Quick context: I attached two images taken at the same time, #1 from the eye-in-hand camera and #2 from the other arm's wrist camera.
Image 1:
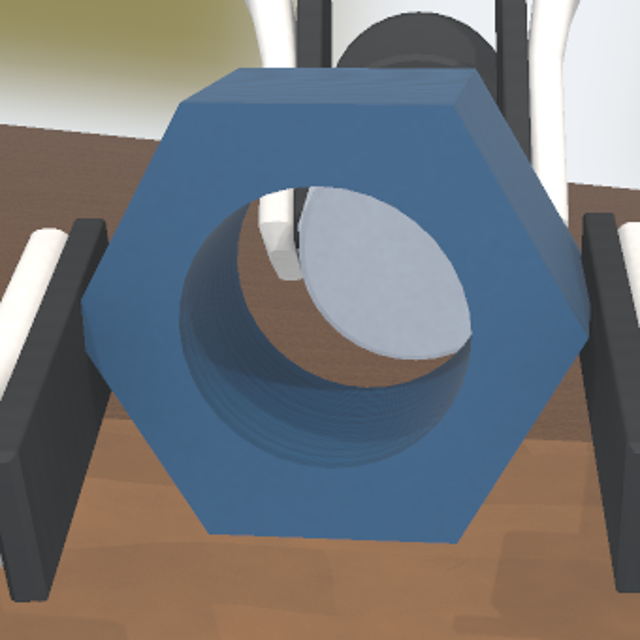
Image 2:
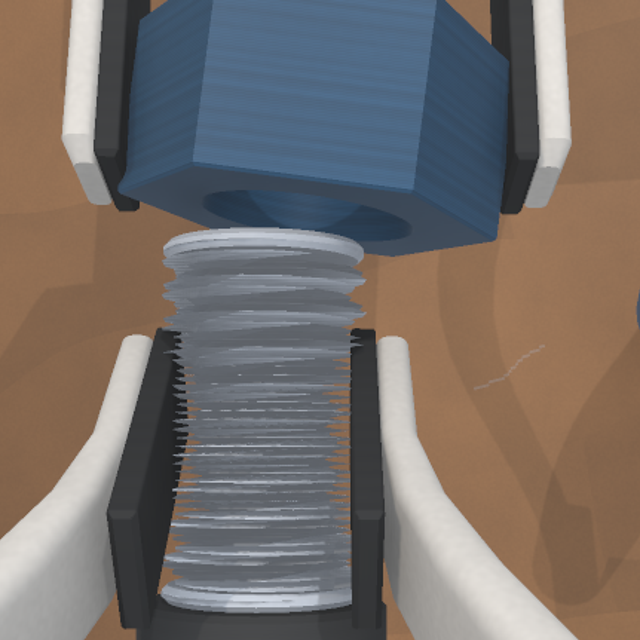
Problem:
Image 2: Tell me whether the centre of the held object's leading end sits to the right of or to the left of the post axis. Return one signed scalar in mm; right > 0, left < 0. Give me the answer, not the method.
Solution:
4.1
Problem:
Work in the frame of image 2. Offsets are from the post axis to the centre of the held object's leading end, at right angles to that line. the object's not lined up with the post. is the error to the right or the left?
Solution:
to the right
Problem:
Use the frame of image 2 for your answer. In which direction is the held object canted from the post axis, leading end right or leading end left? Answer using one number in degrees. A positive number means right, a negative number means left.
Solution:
-7
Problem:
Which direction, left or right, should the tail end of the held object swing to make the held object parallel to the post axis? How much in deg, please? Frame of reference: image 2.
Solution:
7° left
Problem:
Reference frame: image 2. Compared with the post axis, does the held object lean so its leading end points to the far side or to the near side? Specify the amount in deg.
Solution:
0°
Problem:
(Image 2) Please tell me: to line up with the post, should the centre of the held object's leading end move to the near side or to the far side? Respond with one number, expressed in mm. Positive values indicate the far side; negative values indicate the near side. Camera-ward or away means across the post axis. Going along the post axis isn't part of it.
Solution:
-0.3
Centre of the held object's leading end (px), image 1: [363, 266]
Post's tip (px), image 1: [414, 252]
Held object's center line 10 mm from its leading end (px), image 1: [341, 302]
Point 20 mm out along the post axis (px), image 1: [411, 324]
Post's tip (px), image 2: [264, 245]
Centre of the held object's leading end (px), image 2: [307, 217]
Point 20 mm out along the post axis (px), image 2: [265, 38]
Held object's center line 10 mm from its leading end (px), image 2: [320, 116]
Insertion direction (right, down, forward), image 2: [0.00, 1.00, -0.02]
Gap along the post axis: 2.8 mm
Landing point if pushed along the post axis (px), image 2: [307, 246]
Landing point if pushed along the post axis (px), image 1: [364, 258]
